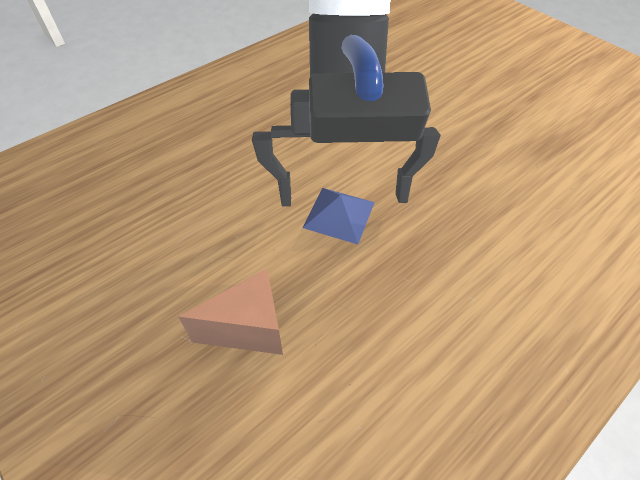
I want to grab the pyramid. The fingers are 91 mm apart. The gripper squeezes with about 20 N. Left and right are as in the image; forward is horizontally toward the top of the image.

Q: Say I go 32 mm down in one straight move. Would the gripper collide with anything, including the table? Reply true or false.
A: true
